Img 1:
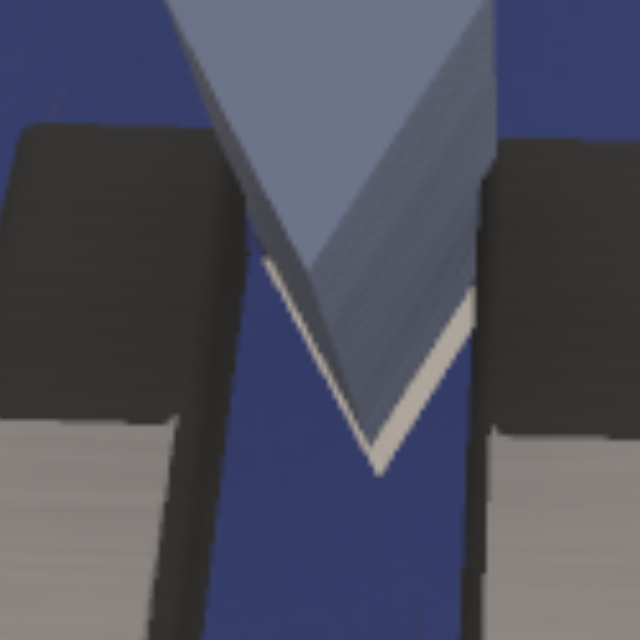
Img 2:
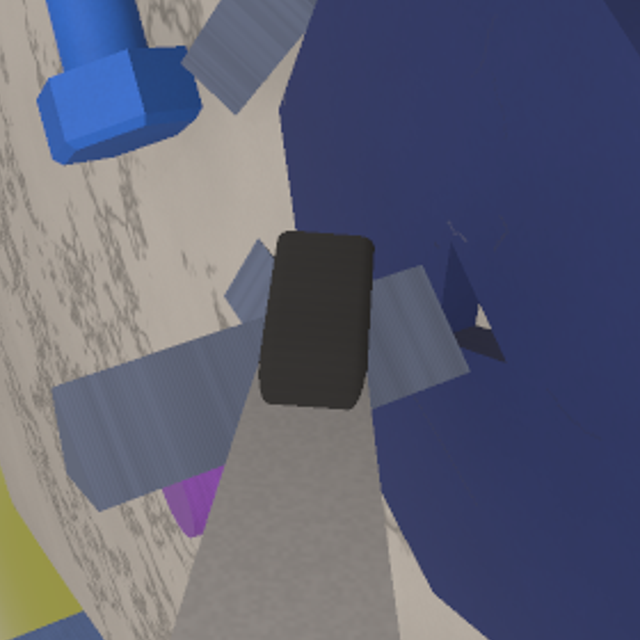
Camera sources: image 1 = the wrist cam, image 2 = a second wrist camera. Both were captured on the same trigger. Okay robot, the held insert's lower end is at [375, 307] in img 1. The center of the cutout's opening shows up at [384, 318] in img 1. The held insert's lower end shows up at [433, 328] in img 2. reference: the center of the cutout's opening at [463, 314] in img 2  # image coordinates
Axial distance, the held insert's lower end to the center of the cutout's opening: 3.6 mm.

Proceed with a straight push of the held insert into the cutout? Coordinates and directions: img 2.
Yes. It's lined up and straight, so guide it straight in.
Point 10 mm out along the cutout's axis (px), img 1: [373, 273]
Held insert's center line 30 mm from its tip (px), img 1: [332, 137]
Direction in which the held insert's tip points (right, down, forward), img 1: [-0.13, 0.27, 0.95]
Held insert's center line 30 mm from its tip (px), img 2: [150, 429]
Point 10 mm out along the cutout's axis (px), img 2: [377, 345]
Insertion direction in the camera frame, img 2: [0.80, -0.29, 0.53]
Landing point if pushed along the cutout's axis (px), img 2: [464, 317]
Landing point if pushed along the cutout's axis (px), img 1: [379, 323]
